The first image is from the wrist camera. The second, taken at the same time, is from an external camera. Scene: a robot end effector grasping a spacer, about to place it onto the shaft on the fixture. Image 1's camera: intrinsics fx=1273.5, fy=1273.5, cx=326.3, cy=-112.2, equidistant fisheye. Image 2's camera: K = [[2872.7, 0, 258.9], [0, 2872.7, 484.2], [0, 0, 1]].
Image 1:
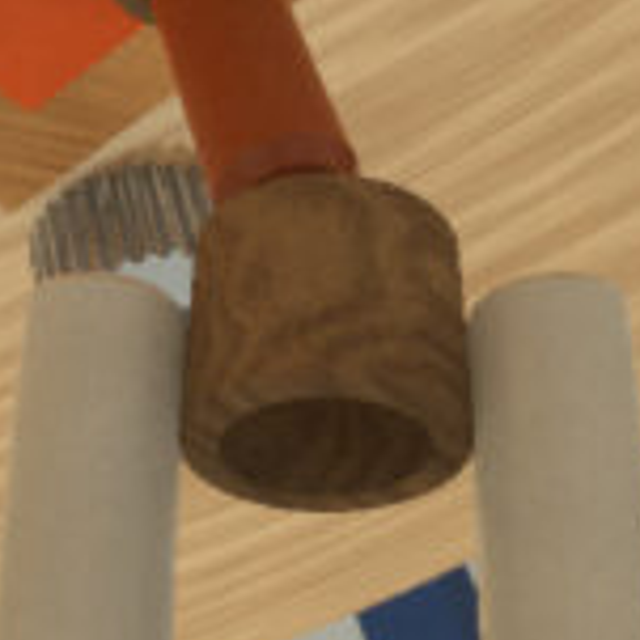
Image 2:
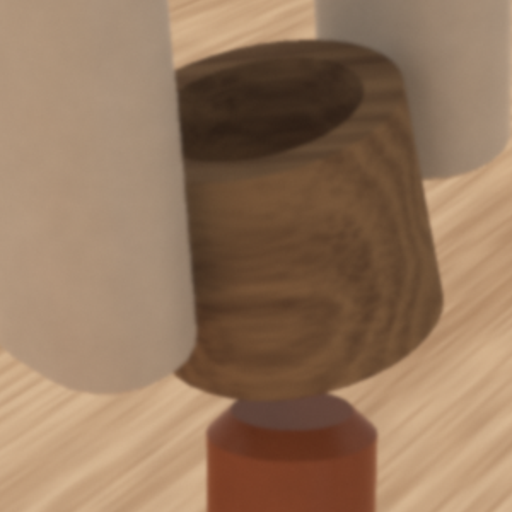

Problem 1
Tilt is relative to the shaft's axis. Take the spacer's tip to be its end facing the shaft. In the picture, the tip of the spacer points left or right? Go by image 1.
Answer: right

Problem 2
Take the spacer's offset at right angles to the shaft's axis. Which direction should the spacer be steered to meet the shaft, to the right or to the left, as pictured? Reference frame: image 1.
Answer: It should be steered to the left.
